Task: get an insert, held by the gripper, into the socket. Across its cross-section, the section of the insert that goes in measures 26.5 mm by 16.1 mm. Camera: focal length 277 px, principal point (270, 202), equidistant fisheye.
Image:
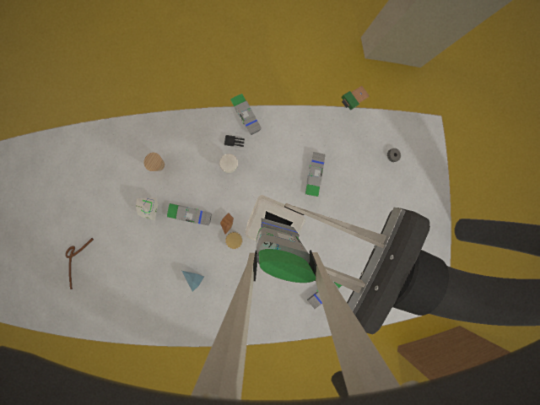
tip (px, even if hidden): (274, 231)
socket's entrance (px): (276, 225)
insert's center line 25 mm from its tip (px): (277, 239)
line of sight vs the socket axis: 11°
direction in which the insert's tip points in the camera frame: [-0.06, -0.11, 0.99]
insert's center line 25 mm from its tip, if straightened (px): (276, 239)
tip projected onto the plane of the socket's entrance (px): (272, 223)
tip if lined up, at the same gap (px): (279, 233)
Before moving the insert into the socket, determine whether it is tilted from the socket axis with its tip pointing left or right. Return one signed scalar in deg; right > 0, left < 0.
-1
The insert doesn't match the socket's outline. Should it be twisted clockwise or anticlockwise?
clockwise
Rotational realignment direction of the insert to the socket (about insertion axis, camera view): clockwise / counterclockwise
clockwise
